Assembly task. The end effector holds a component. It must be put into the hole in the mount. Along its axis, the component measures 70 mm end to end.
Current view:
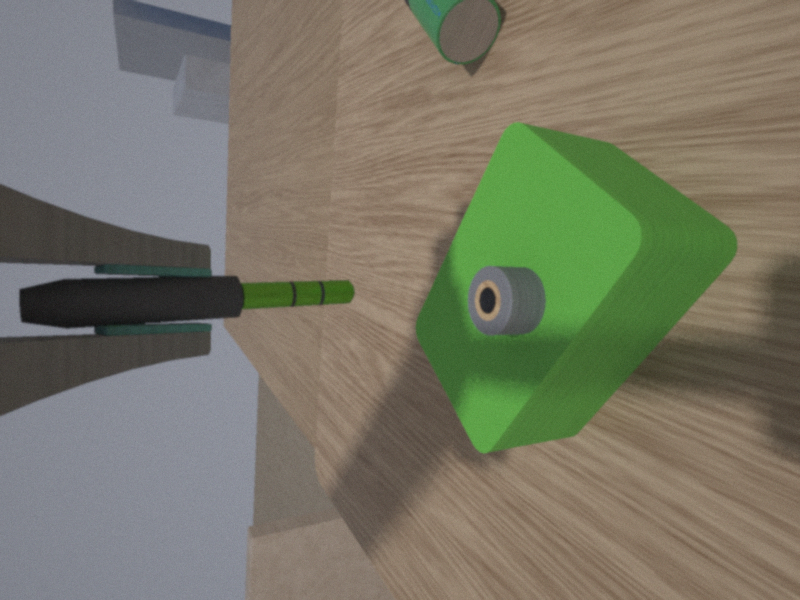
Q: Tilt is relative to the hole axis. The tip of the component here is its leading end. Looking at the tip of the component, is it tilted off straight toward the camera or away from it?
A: Away
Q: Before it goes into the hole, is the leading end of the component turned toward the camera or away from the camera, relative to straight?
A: away
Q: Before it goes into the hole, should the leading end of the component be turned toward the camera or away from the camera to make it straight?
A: toward
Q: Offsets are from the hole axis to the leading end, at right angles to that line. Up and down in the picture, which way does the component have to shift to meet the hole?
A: Down
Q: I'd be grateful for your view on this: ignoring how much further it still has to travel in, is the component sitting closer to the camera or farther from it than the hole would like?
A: farther
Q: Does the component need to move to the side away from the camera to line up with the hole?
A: No
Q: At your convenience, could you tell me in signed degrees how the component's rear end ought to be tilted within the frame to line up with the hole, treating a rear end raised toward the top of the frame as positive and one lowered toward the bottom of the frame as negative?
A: +3°
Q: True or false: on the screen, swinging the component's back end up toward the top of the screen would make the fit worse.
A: False
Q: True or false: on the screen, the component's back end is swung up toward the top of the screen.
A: False
